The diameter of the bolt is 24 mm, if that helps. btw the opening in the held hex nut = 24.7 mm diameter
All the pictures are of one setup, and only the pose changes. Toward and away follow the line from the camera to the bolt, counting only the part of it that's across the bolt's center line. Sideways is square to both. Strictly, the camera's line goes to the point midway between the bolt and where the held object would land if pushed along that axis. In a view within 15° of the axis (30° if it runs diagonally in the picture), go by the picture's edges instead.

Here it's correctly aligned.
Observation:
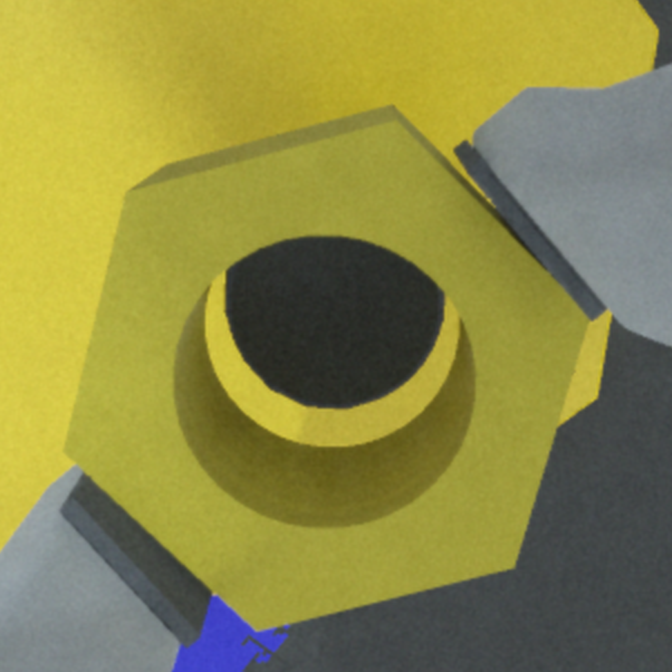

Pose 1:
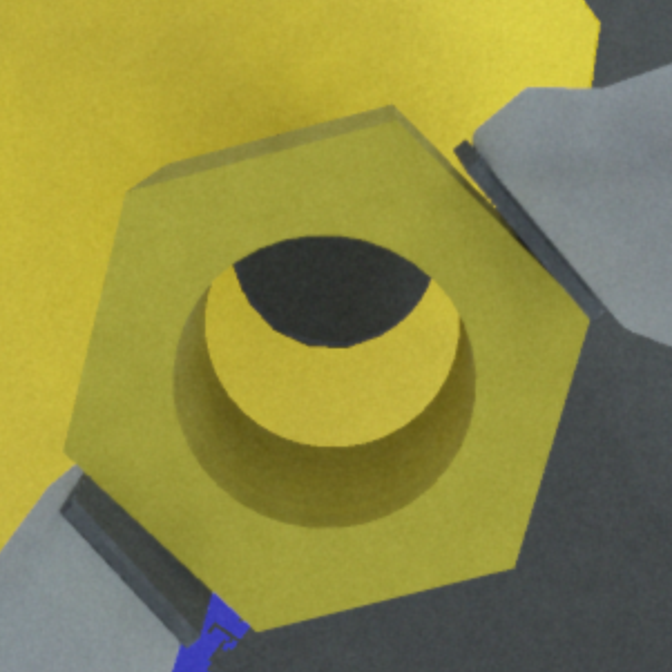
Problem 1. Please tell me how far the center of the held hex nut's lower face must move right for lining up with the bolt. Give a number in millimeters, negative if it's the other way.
2
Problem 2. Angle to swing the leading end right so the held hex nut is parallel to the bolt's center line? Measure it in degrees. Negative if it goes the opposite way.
-6
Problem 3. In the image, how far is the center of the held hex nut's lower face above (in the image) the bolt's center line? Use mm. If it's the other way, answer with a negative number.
-6
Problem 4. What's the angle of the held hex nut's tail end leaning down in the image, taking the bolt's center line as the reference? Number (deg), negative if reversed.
4
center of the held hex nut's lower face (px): (332, 325)
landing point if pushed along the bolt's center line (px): (320, 299)
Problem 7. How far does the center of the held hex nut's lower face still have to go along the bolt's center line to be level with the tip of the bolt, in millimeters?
Hard to tell from nearly end-on: probably 13 to 28 mm. A side view would help.

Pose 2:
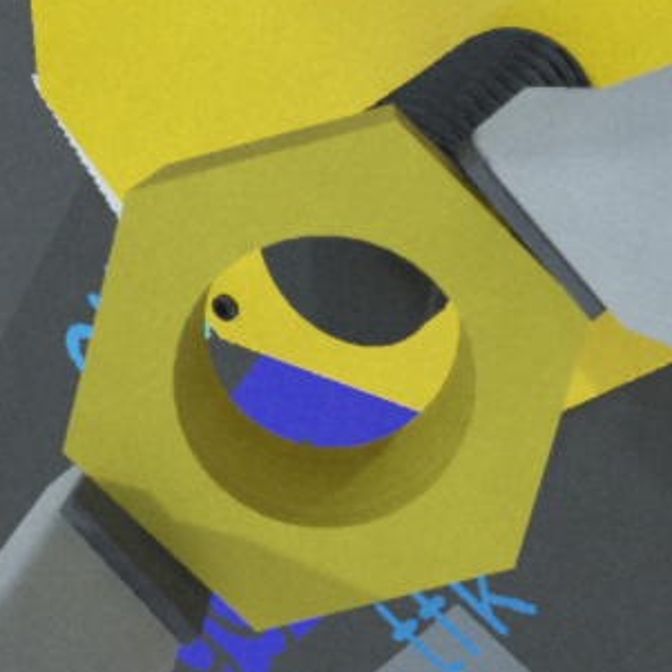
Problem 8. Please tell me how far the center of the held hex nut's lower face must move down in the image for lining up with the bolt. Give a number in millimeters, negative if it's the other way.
-5
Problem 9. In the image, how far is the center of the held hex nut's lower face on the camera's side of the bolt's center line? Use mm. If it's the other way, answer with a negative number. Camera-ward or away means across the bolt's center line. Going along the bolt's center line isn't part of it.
5
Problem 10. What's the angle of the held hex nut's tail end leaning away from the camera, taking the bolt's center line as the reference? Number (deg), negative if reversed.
-33
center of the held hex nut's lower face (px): (332, 325)
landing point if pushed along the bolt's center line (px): (397, 265)
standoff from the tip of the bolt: 14 mm

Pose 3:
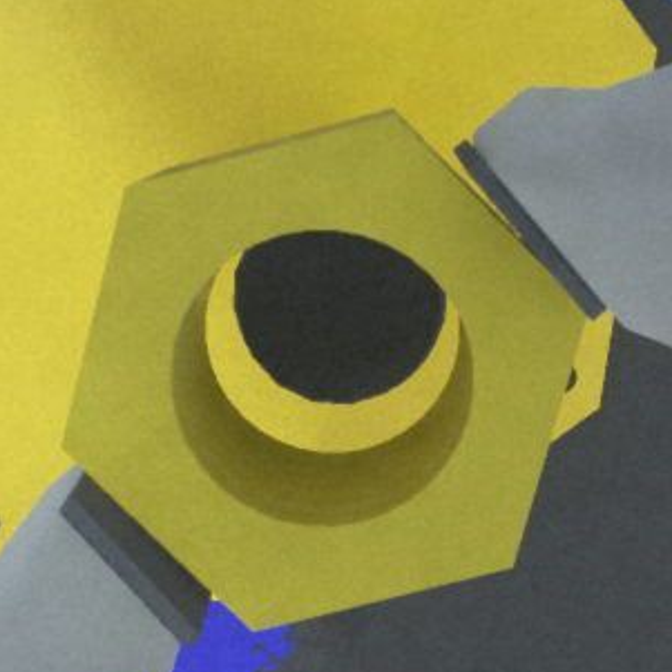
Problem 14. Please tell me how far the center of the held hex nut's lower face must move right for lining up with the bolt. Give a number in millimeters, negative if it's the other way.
0
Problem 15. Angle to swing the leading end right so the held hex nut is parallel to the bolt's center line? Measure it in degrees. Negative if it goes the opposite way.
0
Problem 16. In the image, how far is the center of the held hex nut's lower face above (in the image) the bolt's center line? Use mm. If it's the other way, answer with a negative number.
0
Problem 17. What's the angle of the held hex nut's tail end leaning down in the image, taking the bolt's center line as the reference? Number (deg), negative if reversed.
0
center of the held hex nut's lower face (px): (332, 329)
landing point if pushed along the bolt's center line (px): (337, 302)
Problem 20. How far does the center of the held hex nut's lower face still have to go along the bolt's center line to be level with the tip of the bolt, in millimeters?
Hard to tell from nearly end-on: probably 10 to 25 mm. A side view would help.

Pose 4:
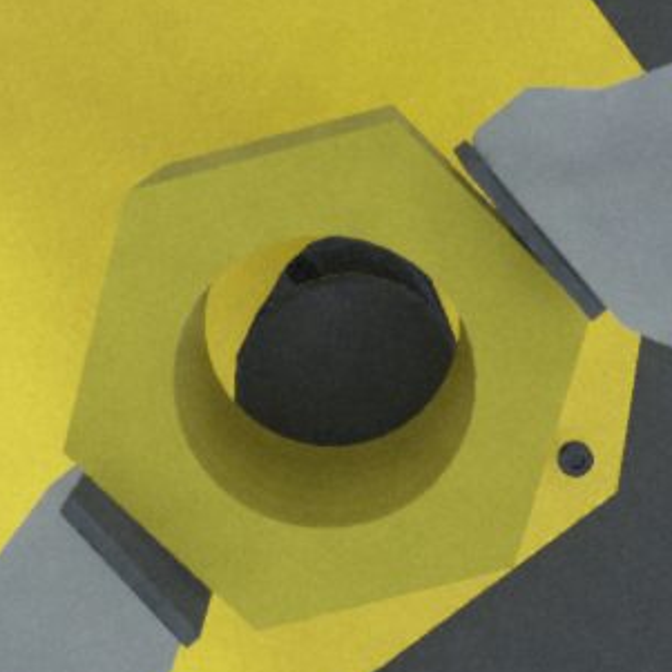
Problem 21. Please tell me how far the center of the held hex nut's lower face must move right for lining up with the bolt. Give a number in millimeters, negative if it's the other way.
2
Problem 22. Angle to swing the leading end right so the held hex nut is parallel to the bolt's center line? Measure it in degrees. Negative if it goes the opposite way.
0
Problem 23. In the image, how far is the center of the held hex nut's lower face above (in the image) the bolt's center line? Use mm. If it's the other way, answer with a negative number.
7
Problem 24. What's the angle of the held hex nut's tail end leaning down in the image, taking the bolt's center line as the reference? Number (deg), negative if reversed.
4
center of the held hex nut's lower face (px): (332, 325)
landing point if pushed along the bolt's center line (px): (332, 320)
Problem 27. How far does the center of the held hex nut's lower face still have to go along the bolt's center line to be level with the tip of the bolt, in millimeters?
Hard to tell from nearly end-on: probably 0 to 13 mm. A side view would help.

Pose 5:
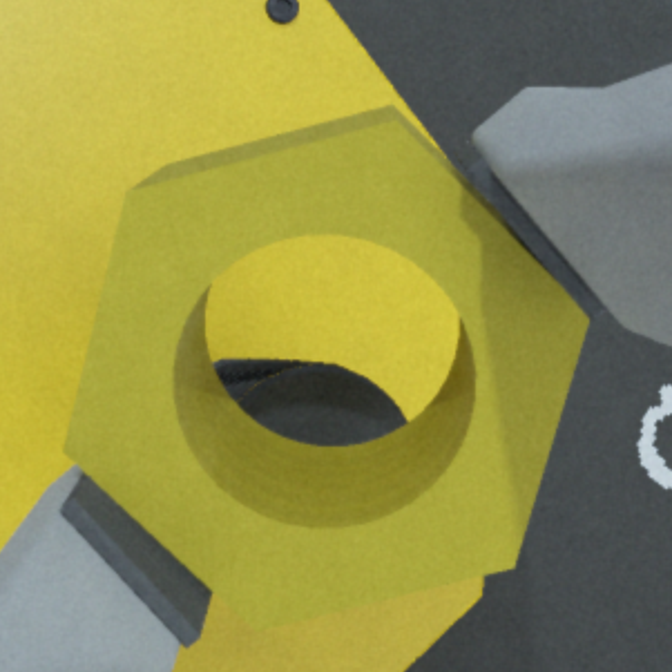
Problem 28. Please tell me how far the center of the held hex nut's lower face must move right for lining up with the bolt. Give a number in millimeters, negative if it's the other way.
2
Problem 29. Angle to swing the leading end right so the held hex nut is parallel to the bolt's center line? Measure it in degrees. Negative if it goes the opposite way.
-16
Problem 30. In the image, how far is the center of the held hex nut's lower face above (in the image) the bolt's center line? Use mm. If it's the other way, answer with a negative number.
16
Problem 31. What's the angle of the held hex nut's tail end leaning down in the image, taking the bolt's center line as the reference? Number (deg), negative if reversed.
14
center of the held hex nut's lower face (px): (332, 325)
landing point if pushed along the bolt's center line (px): (302, 326)
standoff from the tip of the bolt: 12 mm

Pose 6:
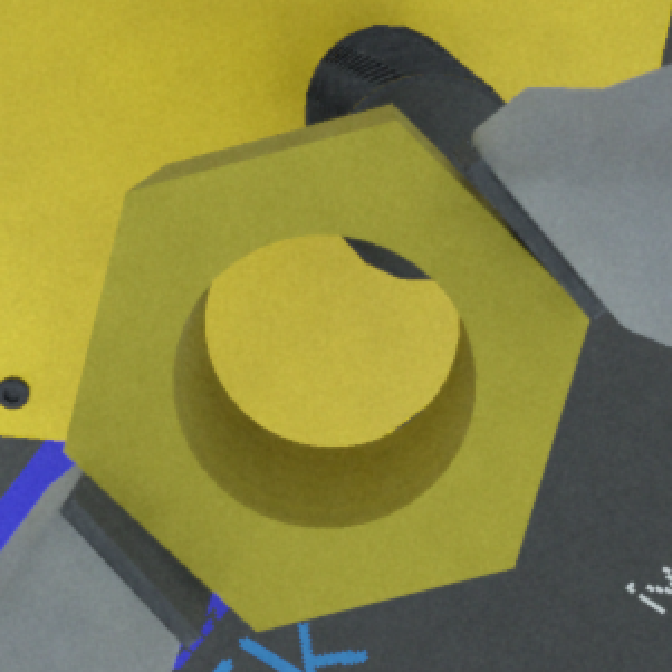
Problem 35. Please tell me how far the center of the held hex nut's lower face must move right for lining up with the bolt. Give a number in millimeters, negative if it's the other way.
15
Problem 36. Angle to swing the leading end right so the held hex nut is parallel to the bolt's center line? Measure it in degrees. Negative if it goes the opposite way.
-3
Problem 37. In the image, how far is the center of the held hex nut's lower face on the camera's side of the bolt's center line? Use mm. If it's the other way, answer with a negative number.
-6
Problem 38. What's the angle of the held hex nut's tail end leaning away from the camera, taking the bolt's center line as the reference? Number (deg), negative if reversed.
-8
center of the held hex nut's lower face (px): (332, 325)
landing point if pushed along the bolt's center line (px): (322, 273)
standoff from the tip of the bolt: 17 mm

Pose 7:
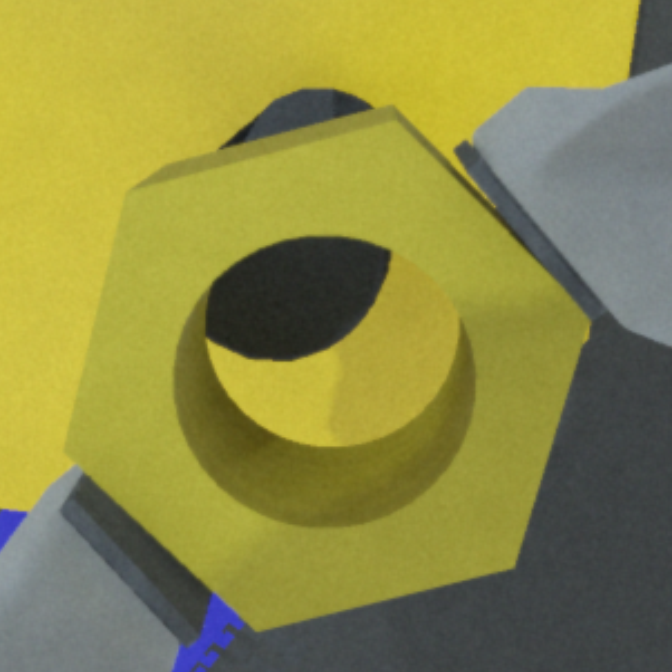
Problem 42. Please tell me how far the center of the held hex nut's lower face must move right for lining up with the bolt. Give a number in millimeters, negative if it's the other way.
-8
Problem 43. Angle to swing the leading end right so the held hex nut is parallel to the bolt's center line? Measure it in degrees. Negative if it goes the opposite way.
2
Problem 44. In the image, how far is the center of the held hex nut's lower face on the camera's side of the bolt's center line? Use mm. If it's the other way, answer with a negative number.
-2
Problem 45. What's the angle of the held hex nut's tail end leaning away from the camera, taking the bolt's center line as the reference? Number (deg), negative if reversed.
-5
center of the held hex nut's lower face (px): (332, 325)
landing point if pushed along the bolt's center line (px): (338, 305)
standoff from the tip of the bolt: 7 mm
